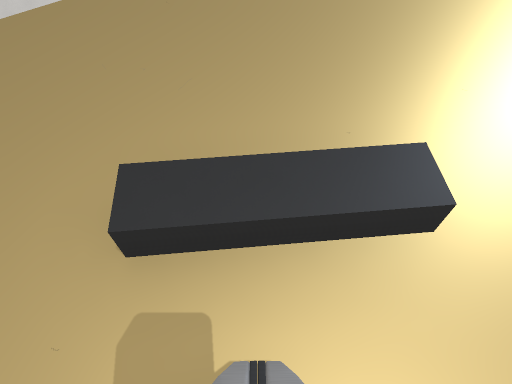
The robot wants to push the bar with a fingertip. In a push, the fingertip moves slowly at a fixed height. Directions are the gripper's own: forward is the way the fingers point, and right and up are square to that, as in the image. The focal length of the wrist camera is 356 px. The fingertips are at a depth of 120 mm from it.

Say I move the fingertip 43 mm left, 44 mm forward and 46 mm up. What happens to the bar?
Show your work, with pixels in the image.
The push goes from [257, 365] to [156, 207].
In the image, it goes mostly up.
The center of mass is at [279, 198].
The push's line passes left of the center of mass.
Pushing up, left of the center of mass, turns it clockwise.
Answer: It slides, and turns clockwise by about 15° (seen from above).

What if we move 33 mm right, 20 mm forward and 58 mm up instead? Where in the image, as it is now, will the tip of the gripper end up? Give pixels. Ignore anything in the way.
[345, 184]
